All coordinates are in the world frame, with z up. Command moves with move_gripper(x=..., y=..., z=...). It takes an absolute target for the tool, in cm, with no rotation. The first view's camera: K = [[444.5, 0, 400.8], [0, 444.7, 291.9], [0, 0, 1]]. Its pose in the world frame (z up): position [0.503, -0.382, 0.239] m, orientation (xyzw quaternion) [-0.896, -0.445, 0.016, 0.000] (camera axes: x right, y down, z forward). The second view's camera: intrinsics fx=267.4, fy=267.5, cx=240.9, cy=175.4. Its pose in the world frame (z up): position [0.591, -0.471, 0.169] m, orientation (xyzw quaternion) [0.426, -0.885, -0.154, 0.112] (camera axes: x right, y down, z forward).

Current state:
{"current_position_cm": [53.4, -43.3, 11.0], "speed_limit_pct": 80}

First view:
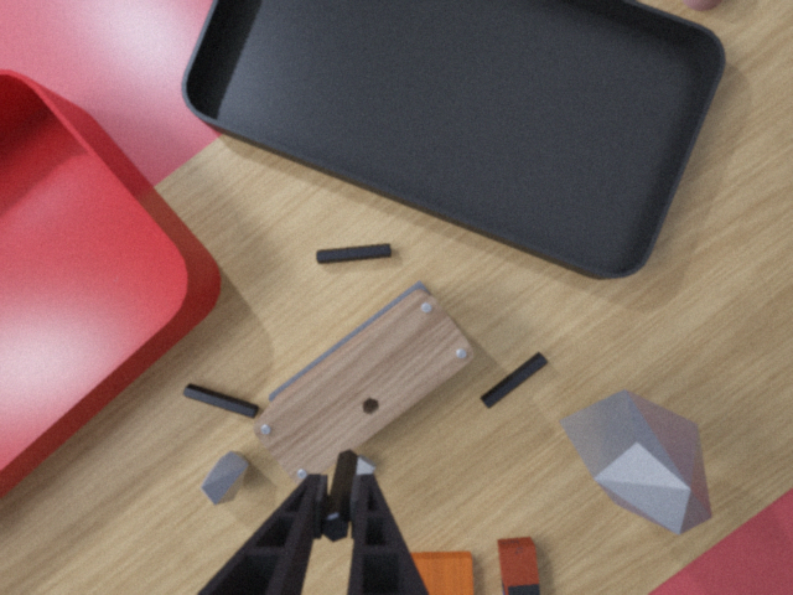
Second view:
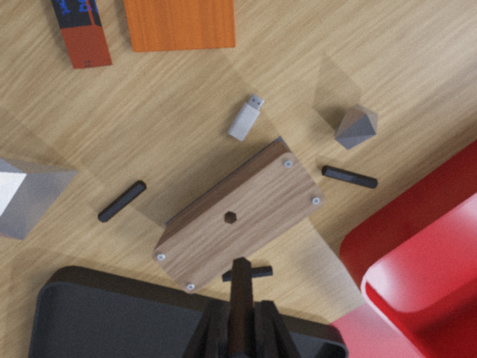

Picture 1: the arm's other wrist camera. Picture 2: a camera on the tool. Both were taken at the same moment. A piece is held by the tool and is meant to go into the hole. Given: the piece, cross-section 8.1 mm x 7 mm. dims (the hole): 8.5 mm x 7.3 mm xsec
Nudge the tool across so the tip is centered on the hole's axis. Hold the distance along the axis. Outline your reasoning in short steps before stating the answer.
Now at [53.4, -43.3, 11.0]
Move by [0.2, 0.7, 0.0]
x: 53.4 + 0.2 = 53.6
y: -43.3 + 0.7 = -42.6
z: 11.0 + 0.0 = 11.0
Answer: move_gripper(x=53.6, y=-42.6, z=11.0)
